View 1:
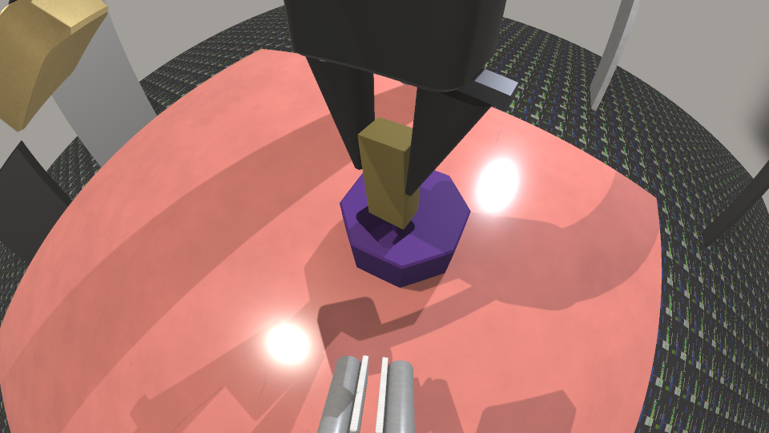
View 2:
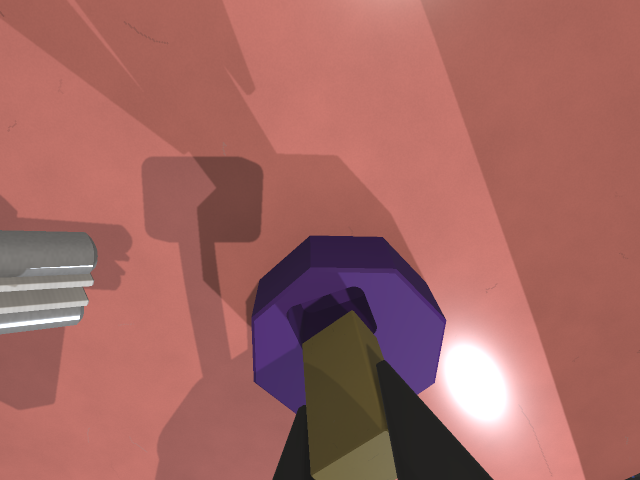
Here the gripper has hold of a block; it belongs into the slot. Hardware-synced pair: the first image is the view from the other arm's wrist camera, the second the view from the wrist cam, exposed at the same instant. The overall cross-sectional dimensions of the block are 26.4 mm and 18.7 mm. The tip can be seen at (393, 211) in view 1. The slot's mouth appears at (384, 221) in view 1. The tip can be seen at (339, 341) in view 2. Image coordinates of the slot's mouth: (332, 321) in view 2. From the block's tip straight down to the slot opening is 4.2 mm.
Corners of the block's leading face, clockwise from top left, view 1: (384, 194), (417, 209), (403, 229), (369, 212)
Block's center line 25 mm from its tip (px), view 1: (392, 183)
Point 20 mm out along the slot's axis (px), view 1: (384, 202)
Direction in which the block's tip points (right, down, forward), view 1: [0.05, 0.60, 0.80]
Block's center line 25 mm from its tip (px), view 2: (348, 382)
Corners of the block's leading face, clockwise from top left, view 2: (302, 344), (352, 310), (376, 338), (327, 370)
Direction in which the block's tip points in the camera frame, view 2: [-0.08, -0.38, 0.92]
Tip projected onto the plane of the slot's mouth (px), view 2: (338, 335)
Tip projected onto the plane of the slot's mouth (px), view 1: (393, 214)
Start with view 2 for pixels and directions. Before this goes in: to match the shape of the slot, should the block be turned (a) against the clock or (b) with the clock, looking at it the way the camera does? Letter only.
b
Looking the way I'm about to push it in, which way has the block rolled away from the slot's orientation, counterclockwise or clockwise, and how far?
Counterclockwise, 16°.
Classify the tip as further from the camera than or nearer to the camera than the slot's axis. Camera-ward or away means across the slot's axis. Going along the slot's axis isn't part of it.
Further
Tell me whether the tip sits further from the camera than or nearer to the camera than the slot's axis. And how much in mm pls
7.2 mm further
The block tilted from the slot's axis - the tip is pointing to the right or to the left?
Left
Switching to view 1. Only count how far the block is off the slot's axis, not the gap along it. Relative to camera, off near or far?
Far
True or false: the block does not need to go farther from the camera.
True
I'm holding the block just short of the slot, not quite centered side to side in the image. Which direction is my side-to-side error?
Rightward.
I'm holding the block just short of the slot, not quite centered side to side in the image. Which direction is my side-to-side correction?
Leftward.
